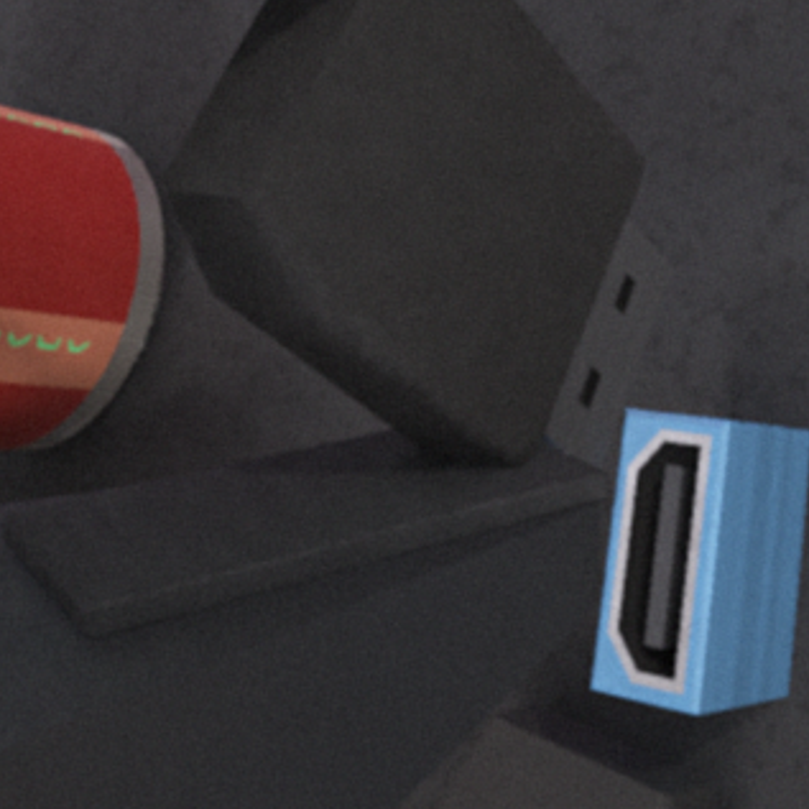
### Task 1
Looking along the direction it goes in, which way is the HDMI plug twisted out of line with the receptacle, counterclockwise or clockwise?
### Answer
It's twisted 2° clockwise out of line.
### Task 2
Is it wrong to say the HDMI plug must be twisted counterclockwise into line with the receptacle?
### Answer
No
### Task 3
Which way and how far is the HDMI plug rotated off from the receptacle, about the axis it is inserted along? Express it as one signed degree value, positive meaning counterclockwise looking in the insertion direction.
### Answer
-2°
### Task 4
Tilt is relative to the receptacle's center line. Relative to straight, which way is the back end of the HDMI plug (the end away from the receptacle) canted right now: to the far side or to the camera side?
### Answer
Camera side
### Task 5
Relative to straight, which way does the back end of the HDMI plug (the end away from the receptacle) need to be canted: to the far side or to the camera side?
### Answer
Far side
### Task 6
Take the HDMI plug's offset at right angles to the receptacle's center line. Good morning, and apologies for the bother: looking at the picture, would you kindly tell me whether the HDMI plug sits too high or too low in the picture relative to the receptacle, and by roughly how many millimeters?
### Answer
Too high, by 11 mm
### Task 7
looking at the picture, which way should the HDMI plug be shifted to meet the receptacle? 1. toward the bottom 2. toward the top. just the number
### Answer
1
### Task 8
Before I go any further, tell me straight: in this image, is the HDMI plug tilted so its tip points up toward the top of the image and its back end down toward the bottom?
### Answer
No
